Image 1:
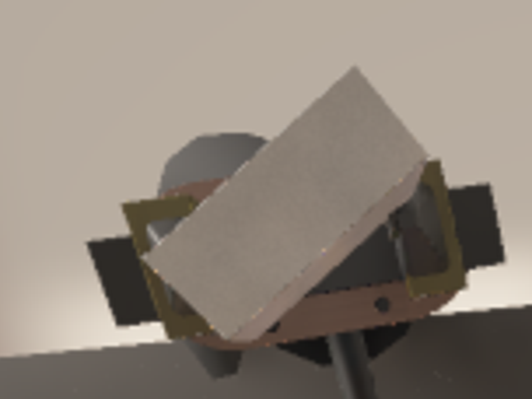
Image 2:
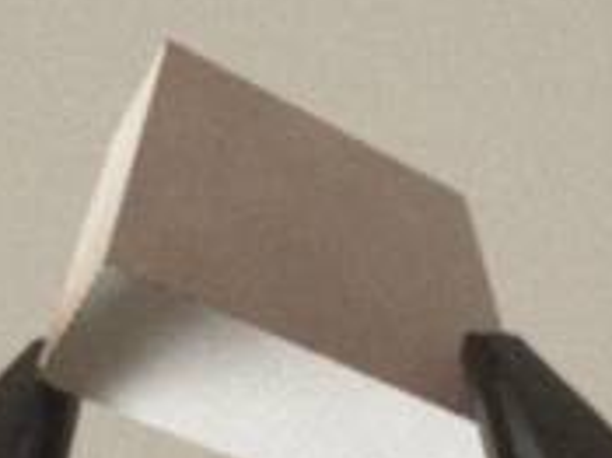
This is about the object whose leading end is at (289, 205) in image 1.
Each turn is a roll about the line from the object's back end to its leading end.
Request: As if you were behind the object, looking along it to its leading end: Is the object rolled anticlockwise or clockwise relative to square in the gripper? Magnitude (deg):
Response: 31° clockwise

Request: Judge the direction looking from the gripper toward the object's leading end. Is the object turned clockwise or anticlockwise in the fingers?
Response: clockwise

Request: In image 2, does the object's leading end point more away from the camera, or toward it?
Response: away

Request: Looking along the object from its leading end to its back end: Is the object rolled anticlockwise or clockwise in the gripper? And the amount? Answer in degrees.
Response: 31° anticlockwise

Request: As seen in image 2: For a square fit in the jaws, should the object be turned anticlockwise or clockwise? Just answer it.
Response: anticlockwise
